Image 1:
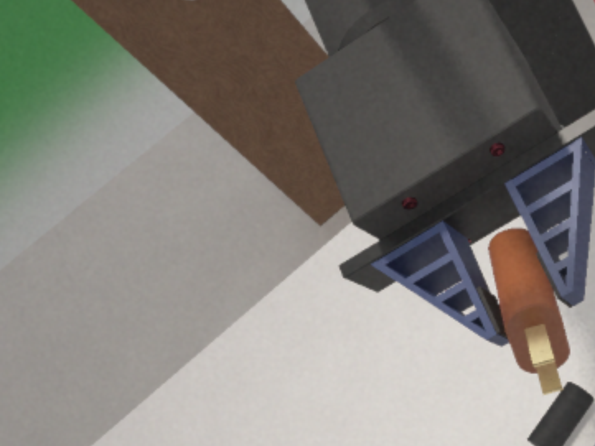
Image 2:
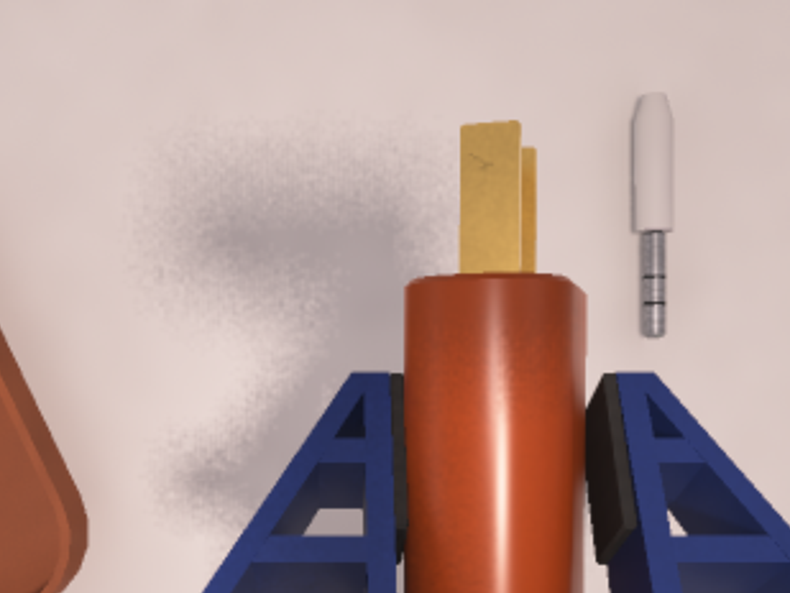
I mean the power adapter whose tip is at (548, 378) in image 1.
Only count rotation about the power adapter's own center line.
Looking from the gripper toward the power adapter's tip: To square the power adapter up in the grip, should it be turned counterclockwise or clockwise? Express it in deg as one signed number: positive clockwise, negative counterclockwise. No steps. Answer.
19
